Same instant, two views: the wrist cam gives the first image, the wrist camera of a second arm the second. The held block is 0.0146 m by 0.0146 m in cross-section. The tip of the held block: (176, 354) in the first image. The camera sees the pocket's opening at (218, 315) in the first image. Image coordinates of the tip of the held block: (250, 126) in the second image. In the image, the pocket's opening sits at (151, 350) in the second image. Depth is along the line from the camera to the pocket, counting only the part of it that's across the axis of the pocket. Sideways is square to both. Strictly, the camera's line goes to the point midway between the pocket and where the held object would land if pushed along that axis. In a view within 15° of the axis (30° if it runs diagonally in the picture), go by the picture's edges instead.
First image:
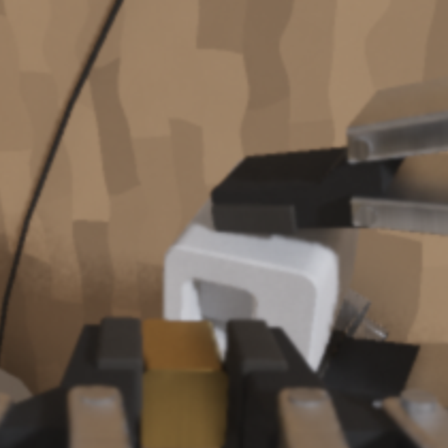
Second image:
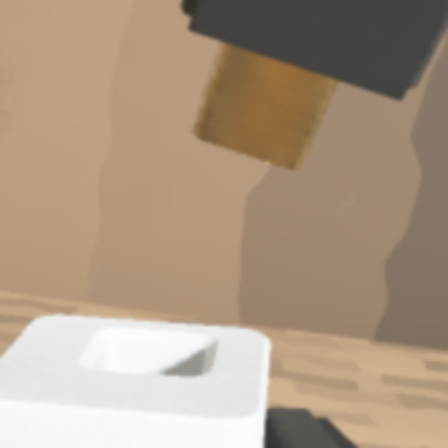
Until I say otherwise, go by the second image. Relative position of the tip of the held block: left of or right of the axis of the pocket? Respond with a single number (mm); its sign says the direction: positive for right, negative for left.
12.2

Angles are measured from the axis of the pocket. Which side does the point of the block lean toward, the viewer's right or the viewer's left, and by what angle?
The viewer's left, 15°

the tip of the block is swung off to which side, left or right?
left

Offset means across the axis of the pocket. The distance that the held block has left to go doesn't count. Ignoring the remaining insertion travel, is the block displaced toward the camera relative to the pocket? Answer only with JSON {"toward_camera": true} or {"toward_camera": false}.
{"toward_camera": true}

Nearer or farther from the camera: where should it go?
farther

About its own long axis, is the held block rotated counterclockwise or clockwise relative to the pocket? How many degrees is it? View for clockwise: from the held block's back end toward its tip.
Counterclockwise, 2°

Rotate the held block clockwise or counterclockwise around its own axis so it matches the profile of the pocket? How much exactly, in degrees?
Clockwise, 2°

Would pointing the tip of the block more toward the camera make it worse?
No

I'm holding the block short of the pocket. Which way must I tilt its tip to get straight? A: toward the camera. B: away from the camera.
A
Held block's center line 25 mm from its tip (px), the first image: (183, 406)
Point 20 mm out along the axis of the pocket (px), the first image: (189, 364)
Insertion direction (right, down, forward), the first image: [0.37, -0.50, 0.79]
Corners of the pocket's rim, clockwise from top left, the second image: (107, 330), (209, 337), (199, 373), (87, 364)
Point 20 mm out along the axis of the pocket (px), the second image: (155, 214)
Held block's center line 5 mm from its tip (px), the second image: (263, 93)
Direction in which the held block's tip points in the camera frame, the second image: [-0.24, 0.69, 0.68]
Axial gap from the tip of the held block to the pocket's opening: 32.7 mm
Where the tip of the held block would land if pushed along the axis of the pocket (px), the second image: (236, 361)
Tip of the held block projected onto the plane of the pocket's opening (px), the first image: (228, 273)

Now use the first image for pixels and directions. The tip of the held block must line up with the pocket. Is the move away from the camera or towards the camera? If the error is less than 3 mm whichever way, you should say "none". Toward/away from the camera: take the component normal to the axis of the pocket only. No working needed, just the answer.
Away

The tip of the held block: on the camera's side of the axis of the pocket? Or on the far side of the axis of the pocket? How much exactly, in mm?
Camera's side, 12.1 mm
